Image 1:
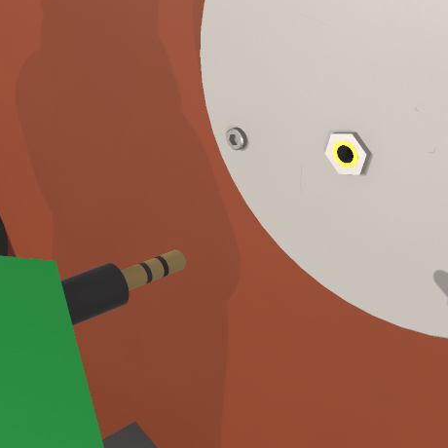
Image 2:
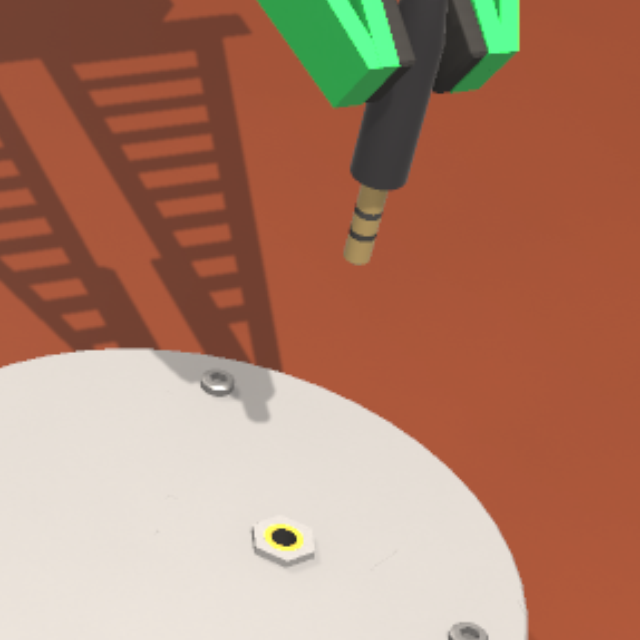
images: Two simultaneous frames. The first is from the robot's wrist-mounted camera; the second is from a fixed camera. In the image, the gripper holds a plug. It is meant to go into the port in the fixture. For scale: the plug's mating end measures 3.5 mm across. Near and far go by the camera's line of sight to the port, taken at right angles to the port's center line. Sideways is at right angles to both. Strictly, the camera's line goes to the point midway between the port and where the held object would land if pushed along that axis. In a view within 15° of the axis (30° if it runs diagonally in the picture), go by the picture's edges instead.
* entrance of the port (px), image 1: (345, 154)
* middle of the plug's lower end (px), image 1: (181, 258)
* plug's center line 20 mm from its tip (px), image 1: (85, 295)
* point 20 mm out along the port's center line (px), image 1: (274, 185)
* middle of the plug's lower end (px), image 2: (355, 259)
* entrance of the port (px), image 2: (283, 537)
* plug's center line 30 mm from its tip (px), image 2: (406, 68)
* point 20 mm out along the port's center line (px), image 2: (308, 427)
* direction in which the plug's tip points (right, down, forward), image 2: [-0.09, 0.77, 0.63]
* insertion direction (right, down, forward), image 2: [-0.08, 0.80, 0.59]
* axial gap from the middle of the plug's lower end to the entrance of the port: 45 mm
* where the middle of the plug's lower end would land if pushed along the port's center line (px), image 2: (297, 516)
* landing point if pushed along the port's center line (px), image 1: (351, 179)
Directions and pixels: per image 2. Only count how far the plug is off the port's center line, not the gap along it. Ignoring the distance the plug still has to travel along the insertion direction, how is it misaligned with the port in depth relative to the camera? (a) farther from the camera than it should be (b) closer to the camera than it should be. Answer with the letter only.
a
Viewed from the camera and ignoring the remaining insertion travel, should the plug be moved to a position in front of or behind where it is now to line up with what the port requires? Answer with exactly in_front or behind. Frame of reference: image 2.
in_front
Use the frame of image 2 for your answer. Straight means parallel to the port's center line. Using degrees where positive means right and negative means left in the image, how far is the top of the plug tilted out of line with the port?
1.6°
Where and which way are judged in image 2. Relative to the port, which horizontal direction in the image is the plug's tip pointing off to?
Left
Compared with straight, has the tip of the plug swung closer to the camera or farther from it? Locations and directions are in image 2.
farther
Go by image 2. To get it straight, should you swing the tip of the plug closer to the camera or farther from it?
closer
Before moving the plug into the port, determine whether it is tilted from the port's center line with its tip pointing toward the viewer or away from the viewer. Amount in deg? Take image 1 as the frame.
toward, 1.3°
